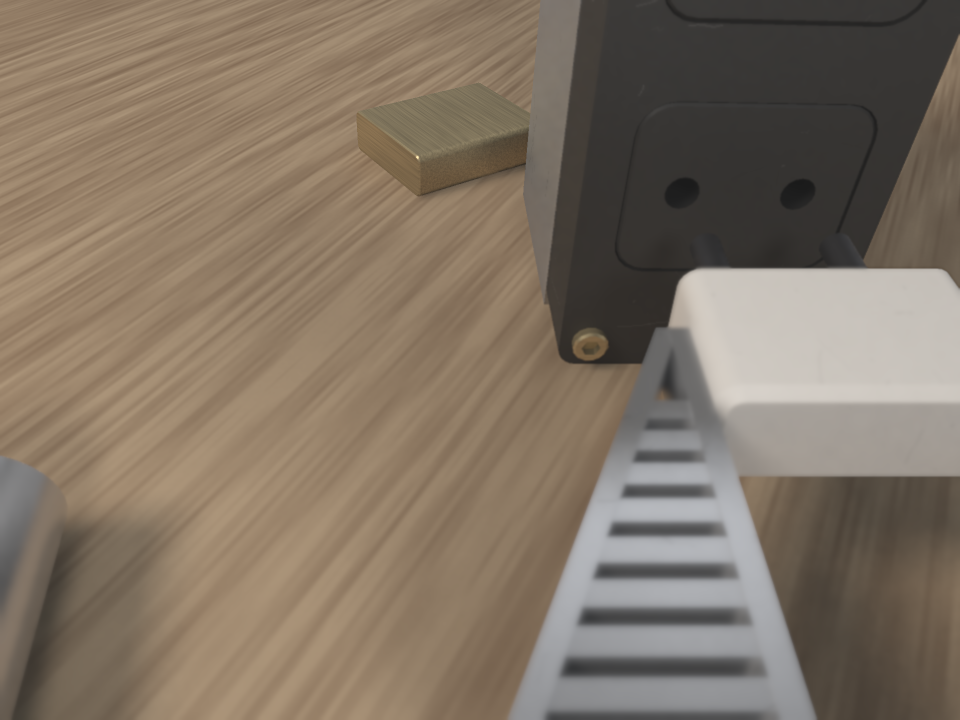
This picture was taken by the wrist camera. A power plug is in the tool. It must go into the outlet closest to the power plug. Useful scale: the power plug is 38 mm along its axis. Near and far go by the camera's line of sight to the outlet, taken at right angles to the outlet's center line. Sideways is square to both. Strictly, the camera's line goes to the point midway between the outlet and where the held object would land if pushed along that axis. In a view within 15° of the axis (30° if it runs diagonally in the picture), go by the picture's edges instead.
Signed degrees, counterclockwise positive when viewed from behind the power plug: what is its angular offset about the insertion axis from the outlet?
+2.1
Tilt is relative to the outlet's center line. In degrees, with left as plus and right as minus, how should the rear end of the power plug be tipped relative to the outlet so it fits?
-3.3°
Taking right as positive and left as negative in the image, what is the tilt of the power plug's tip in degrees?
3.3°
